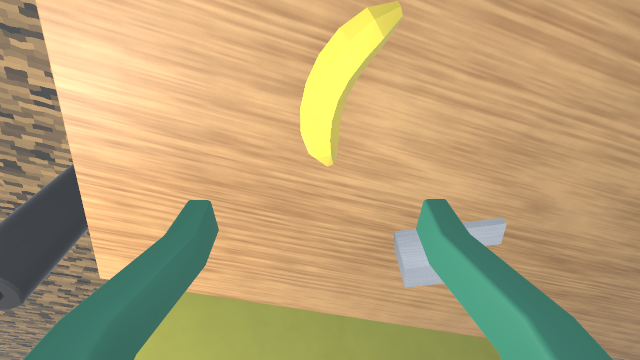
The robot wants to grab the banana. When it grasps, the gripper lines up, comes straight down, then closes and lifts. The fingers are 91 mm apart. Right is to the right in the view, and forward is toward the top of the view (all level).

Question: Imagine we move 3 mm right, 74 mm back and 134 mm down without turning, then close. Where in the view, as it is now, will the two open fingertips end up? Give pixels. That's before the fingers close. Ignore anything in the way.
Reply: [273, 176] and [367, 176]

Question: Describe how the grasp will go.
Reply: The fingers miss it, and close on air.

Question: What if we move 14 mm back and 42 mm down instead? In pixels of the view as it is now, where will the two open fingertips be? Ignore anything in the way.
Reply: [240, 184] and [394, 183]

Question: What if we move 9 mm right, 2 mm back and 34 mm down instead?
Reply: [250, 175] and [417, 174]
